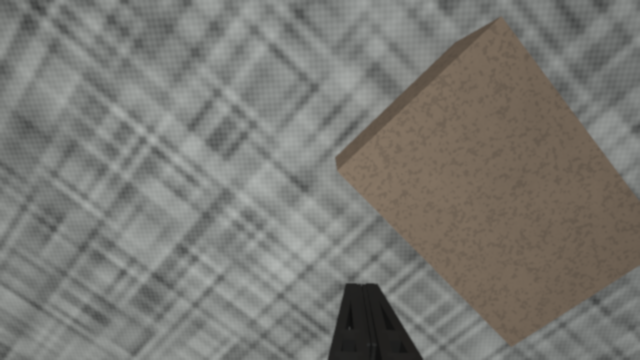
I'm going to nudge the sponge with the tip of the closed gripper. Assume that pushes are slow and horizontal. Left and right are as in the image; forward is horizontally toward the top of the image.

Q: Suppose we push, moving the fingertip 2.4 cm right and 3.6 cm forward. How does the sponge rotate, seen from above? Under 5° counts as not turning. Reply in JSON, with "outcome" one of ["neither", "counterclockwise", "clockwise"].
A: {"outcome": "clockwise"}
